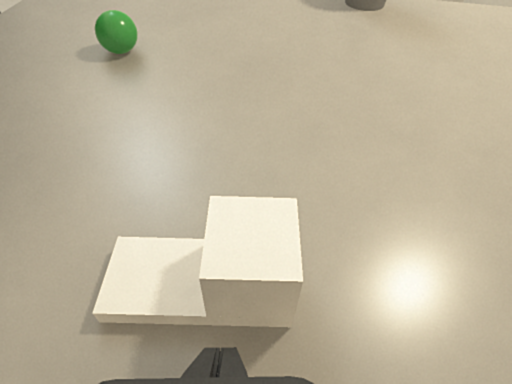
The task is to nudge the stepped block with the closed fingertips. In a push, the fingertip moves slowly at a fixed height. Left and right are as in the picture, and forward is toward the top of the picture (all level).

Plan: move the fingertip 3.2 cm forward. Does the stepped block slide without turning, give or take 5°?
Yes.

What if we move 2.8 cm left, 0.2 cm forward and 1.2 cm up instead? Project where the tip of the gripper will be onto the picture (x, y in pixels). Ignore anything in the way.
(150, 337)

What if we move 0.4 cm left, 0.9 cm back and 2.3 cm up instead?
(205, 359)

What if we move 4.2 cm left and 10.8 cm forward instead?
(164, 171)

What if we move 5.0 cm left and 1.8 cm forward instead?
(113, 311)
